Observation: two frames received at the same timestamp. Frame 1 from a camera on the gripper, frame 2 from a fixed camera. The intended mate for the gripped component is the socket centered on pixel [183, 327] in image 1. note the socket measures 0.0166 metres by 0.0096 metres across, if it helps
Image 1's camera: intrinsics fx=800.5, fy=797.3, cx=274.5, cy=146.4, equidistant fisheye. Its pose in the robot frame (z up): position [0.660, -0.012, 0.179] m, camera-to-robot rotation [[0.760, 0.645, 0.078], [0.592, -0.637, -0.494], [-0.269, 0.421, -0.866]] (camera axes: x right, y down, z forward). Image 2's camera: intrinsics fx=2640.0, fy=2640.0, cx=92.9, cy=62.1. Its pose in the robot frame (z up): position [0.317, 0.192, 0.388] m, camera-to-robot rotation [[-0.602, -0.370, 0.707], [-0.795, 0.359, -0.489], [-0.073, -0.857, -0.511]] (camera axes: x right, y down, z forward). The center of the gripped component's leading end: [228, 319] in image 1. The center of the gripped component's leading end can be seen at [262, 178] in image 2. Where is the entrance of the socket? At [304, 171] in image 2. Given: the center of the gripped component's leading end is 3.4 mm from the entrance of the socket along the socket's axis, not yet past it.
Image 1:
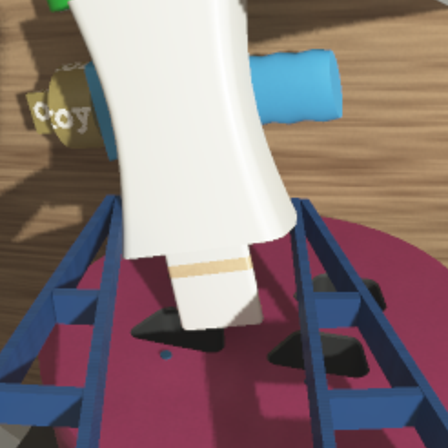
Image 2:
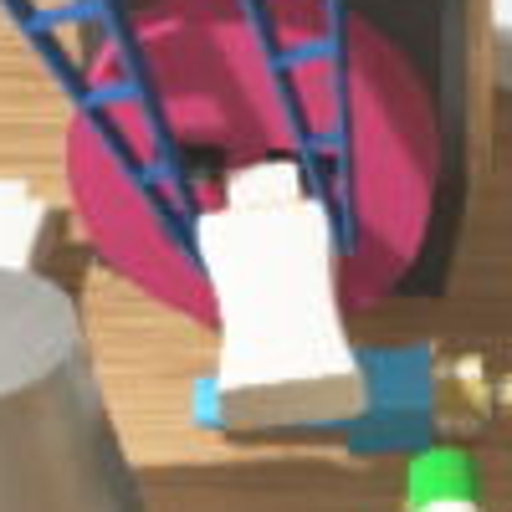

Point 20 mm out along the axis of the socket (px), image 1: [174, 232]
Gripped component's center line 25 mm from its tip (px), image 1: [197, 178]
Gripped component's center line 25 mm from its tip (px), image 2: [274, 270]
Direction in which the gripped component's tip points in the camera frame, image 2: [-0.06, -0.73, 0.69]
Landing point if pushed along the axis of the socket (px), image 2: [265, 169]
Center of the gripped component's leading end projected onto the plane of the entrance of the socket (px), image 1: [229, 334]

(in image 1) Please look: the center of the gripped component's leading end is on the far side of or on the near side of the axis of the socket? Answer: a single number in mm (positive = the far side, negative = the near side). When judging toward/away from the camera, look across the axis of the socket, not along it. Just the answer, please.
-2.9

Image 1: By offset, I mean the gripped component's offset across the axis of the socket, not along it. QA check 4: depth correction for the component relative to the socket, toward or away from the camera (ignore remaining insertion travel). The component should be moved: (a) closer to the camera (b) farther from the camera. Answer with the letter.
b

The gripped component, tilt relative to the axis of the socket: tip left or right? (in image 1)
Right

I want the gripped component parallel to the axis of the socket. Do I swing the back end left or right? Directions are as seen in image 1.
Right

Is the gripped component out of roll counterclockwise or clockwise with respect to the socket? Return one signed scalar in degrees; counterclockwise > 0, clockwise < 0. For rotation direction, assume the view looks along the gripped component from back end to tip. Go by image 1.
2

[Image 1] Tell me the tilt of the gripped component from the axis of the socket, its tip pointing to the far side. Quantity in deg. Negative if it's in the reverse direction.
-21

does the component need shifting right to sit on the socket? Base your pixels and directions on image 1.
no

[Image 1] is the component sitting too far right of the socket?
yes

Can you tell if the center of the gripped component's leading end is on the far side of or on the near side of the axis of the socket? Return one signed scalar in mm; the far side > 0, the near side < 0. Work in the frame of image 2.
2.9

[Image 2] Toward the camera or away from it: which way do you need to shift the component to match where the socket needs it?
Toward
